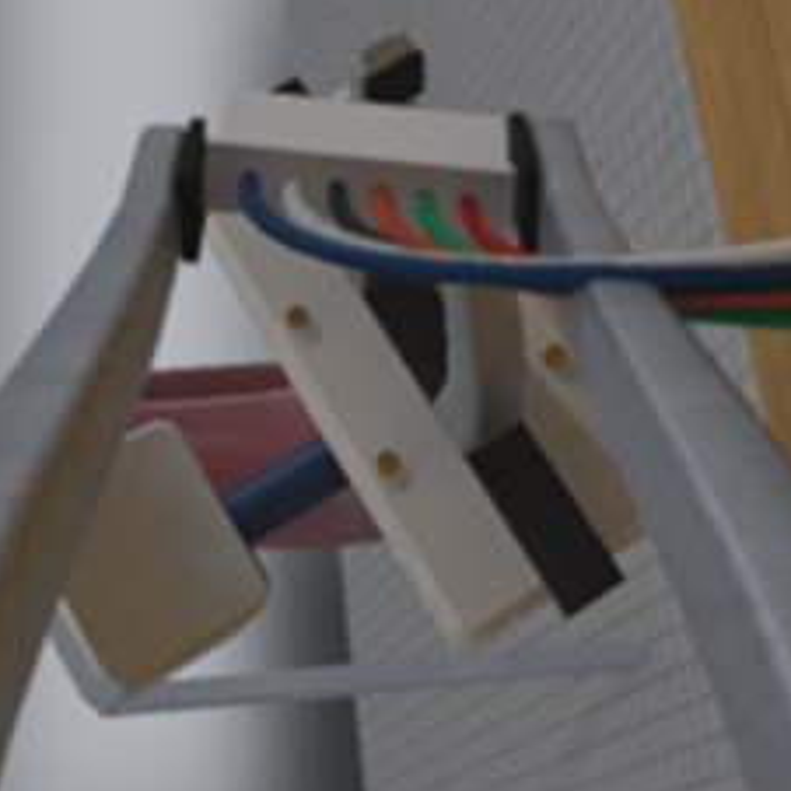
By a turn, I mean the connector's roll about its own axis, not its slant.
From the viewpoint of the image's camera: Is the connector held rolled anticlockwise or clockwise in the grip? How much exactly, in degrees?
Clockwise, 6.7 deg
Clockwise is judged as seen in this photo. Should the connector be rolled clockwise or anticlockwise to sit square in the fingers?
Anticlockwise
